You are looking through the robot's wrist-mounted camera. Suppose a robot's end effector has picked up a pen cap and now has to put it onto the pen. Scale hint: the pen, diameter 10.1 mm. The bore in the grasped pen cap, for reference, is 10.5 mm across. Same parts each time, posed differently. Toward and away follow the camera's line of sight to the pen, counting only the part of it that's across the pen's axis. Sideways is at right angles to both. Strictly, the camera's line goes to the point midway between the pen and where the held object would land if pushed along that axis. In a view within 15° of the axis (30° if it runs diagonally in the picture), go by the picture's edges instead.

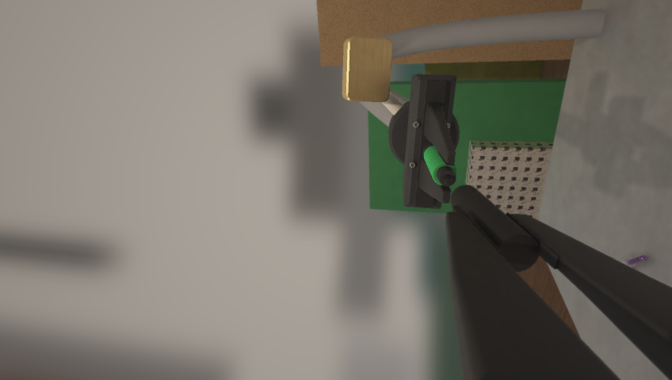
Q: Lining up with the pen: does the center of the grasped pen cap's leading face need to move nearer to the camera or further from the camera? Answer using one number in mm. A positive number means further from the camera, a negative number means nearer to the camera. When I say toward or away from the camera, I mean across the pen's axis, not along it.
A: -3
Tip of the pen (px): (449, 182)

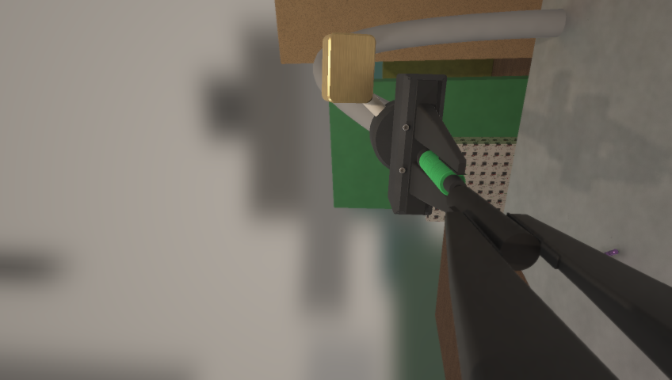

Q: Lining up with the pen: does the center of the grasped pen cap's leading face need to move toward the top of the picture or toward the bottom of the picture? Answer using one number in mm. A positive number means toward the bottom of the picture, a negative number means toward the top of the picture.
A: -1
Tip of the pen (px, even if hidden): (462, 193)

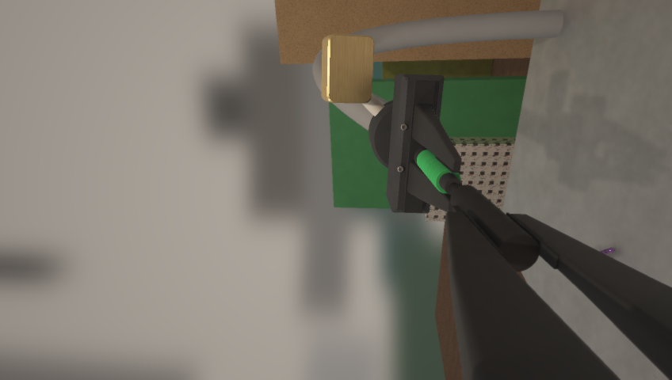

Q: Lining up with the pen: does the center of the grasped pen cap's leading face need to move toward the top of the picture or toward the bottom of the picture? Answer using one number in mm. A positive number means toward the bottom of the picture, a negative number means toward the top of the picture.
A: 0
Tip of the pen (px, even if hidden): (457, 191)

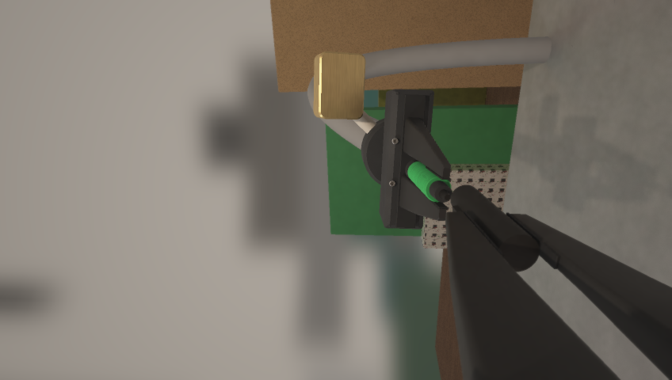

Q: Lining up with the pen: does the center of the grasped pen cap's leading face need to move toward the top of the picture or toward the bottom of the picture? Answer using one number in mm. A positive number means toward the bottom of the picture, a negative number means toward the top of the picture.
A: 1
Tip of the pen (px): (447, 197)

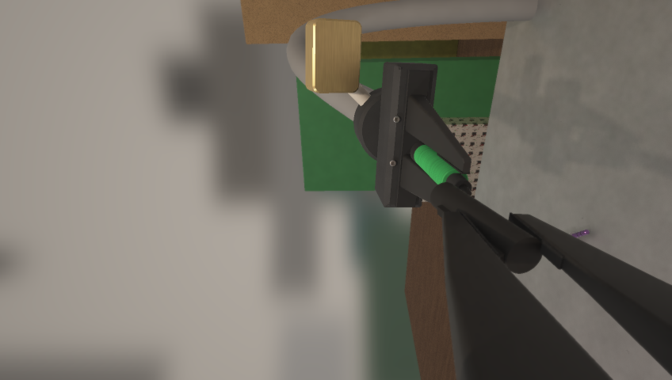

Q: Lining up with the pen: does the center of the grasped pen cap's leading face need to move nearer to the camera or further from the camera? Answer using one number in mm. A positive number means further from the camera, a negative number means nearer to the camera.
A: 9
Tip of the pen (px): (468, 193)

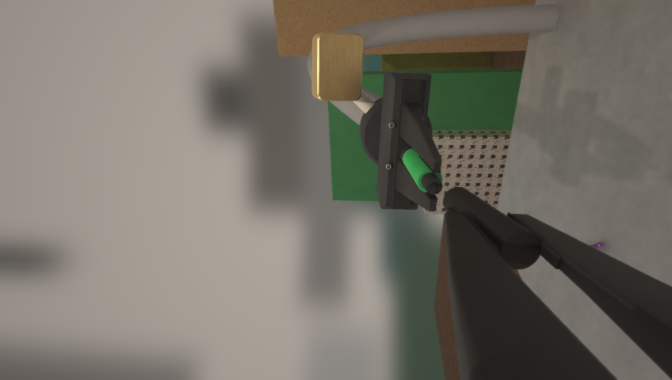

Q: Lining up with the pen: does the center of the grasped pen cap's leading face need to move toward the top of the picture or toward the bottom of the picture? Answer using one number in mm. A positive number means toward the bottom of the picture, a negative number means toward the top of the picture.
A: 1
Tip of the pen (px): (437, 190)

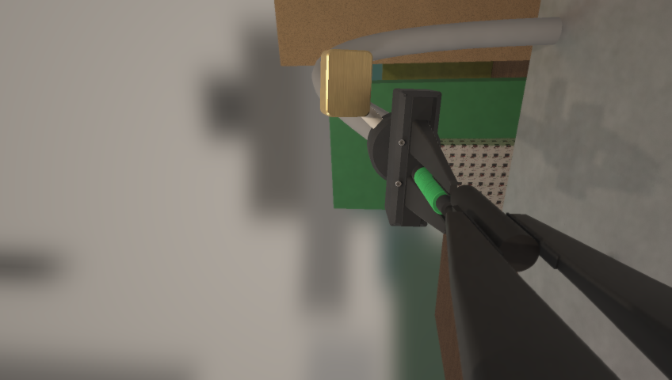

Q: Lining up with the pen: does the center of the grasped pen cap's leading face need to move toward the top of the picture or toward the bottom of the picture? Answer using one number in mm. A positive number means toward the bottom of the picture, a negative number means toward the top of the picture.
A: 12
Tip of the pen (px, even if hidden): (453, 214)

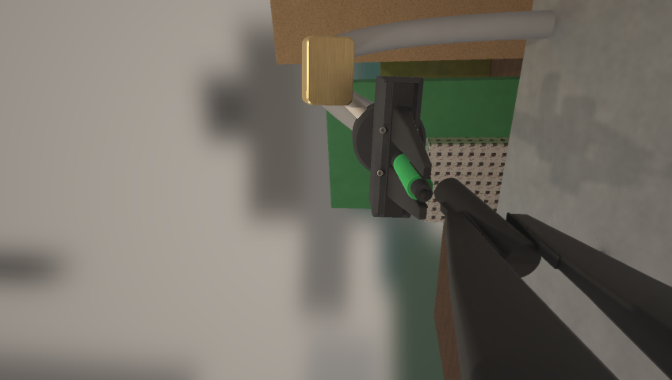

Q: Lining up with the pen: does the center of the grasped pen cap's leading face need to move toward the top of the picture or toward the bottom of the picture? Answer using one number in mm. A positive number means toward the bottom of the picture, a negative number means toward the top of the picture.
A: 5
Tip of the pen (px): (426, 198)
